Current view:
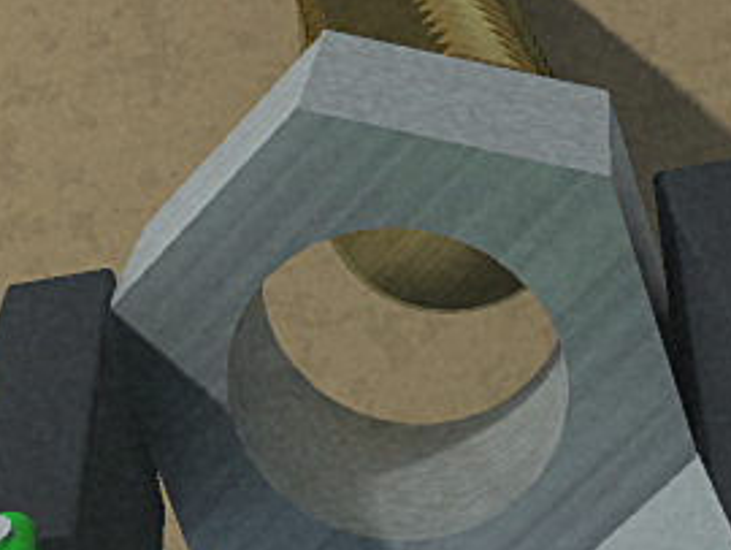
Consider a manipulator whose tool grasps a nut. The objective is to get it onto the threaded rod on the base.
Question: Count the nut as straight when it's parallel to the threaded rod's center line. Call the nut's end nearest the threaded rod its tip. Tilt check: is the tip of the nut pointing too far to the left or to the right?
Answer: right

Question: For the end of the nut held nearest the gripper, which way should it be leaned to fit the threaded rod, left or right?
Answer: right

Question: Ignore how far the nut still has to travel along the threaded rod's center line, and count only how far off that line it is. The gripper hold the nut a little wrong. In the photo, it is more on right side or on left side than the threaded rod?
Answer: Left side

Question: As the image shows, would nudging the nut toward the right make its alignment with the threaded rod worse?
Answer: No

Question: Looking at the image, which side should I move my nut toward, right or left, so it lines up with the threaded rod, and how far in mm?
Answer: Right, 5.0 mm

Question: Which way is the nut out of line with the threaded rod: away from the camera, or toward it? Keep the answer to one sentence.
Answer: It is out of line away from the camera.

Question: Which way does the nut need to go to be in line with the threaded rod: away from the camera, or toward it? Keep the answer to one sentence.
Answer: It needs to go toward the camera.

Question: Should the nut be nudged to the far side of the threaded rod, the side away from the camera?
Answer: No
